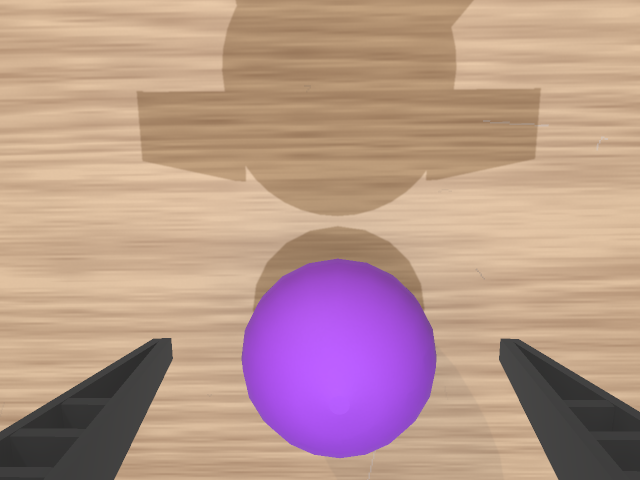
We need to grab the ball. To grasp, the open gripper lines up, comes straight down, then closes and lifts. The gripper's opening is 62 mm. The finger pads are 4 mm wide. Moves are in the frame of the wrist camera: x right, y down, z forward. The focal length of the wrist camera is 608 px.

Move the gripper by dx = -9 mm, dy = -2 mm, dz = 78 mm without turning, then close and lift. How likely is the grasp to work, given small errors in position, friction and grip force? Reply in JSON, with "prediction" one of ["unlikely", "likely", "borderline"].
{"prediction": "unlikely"}

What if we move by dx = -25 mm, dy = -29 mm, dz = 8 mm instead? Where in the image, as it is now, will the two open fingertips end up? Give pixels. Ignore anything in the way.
(61, 199) and (365, 198)

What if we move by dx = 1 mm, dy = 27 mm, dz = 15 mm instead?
(193, 461) and (483, 463)
